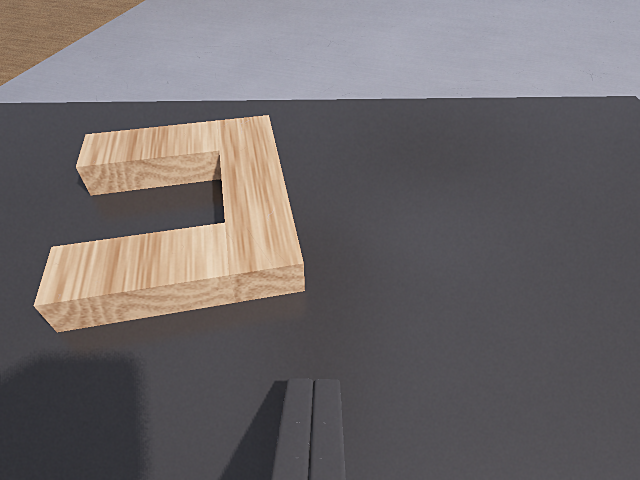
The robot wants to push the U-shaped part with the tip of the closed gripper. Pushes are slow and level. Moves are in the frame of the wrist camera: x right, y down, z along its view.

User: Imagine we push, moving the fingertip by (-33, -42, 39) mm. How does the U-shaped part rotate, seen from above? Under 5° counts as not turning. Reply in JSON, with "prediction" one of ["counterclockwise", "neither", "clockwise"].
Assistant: {"prediction": "neither"}
